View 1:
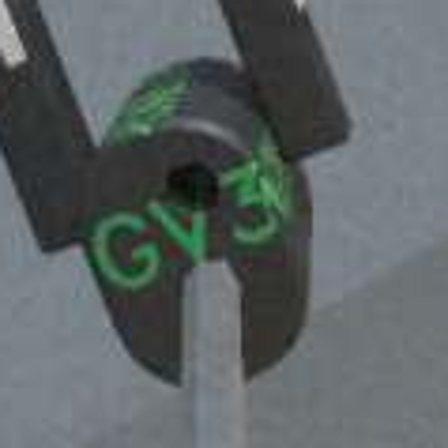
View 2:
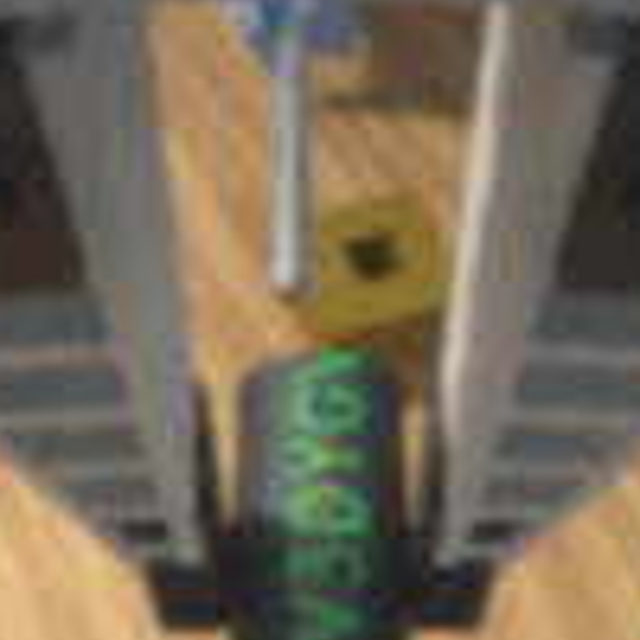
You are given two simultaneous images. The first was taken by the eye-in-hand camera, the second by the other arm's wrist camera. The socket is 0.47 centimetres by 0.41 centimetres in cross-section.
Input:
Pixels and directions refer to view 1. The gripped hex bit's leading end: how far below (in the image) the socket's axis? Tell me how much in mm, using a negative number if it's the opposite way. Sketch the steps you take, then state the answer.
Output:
Tip at (211, 282), socket at (192, 188)
Gap along the axis ≈ 14.2 mm
Pushed straight in, it lands at (221, 237)
Its miss has a component of 48.7 px toward the bottom of the picture
Scale that way ≈ 12.23 px/mm
Offset = 48.7 / 12.23 = 4.0 mm
Final answer: 4.0
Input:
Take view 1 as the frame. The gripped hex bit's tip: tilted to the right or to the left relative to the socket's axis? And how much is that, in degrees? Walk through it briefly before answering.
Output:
Tip at (211, 282)
20 mm back along its center line: (212, 402)
If it were straight, that would be at (193, 361)
The difference has a component of 18.9 px to the right
At about 15.72 px/mm, that's 18.9 / 15.72 = 1.2 mm
Its back end leans asin(1.2 / 20) = 3° that way, so its tip points to the left
Final answer: 3° left
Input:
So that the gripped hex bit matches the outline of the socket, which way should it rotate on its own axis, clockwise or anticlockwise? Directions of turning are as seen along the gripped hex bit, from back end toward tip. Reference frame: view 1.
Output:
Anticlockwise
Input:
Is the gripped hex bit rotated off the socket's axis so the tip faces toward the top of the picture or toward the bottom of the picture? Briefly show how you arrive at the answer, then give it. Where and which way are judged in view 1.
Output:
Tip at (211, 282)
20 mm back along its center line: (212, 402)
If it were straight, that would be at (193, 361)
The difference has a component of 42.3 px toward the bottom of the picture
At about 15.22 px/mm, that's 42.3 / 15.22 = 2.8 mm
Its back end leans asin(2.8 / 20) = 8° that way, so its tip points toward the top of the picture
Final answer: Up
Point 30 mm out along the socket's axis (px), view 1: (161, 282)
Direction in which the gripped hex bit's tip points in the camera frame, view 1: [0.01, -0.28, 0.96]
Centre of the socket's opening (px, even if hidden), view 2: (296, 382)
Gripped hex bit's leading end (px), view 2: (291, 295)
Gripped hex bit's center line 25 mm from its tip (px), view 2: (292, 150)
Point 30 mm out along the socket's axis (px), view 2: (298, 157)
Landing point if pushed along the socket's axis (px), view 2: (290, 407)
